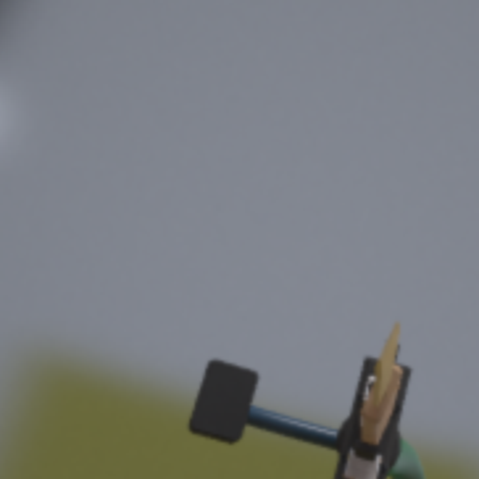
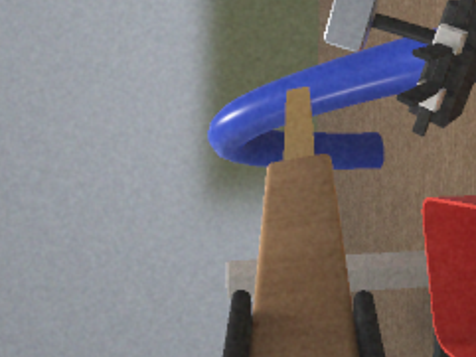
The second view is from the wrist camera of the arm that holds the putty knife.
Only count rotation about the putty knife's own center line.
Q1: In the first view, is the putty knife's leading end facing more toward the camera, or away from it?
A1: toward
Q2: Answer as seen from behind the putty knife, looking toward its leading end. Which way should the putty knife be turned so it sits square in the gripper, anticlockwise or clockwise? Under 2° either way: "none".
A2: clockwise
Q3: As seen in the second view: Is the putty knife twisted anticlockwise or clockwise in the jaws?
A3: anticlockwise
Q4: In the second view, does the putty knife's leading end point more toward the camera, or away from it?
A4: away
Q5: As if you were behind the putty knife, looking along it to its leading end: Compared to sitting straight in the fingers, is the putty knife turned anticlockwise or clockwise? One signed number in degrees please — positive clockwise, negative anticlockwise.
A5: -11
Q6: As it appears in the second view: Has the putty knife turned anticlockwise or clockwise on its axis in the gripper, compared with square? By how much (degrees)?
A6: 11° anticlockwise
